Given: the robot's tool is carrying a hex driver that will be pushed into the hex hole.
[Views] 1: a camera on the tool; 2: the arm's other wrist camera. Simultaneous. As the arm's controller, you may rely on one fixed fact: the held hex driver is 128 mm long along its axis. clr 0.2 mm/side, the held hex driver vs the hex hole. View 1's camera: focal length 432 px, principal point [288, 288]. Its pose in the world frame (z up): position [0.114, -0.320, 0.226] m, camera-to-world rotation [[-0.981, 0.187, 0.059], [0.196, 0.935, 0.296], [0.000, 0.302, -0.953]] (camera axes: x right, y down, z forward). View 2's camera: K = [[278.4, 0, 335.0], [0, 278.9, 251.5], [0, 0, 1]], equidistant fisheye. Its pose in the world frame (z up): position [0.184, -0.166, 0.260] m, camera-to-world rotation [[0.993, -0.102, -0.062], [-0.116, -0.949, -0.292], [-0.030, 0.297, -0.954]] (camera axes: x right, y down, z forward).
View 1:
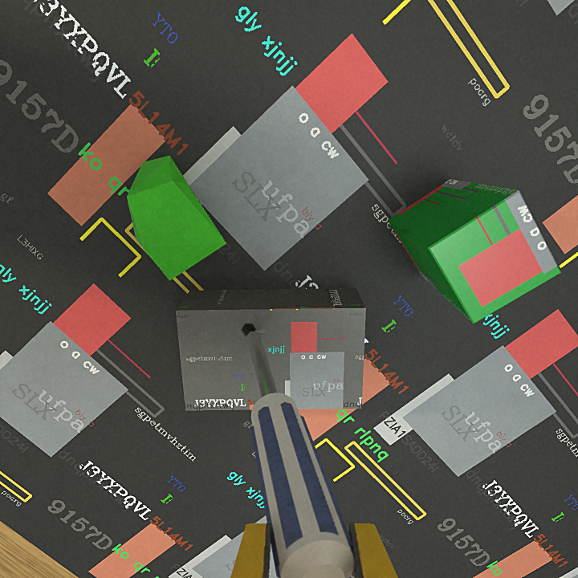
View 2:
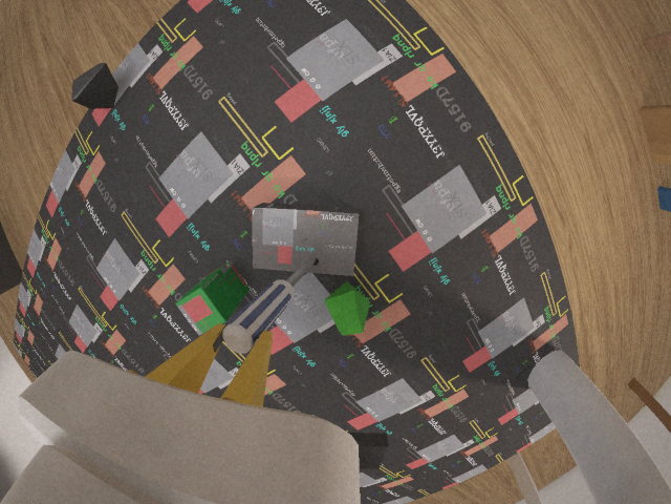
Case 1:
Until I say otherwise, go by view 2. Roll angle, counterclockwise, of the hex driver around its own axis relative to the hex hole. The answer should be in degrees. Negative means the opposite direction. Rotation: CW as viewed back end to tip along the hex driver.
-1
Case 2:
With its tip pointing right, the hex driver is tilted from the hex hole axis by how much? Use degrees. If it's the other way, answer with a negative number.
10
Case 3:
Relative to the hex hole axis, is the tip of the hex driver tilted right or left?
right
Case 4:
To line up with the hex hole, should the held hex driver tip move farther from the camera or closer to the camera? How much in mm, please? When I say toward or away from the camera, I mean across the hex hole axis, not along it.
farther, 1.9 mm
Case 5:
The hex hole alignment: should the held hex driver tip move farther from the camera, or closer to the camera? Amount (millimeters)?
farther, 1.9 mm
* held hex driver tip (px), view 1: [253, 336]
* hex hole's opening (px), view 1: [248, 330]
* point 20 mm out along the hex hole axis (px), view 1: [244, 347]
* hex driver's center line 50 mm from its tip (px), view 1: [267, 389]
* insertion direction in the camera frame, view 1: [0.00, -0.30, 0.95]
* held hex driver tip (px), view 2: [312, 259]
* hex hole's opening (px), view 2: [314, 261]
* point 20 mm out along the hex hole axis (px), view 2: [312, 270]
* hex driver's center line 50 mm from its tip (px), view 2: [291, 281]
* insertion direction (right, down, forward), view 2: [0.03, -0.30, 0.95]
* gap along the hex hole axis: 2.3 mm
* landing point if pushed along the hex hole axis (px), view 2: [312, 258]
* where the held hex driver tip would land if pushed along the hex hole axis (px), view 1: [253, 334]
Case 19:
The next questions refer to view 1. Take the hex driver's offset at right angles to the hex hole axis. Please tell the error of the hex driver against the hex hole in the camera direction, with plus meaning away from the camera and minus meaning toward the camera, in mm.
+2.0 mm
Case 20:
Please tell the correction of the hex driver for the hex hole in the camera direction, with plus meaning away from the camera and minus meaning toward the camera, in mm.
-2.0 mm
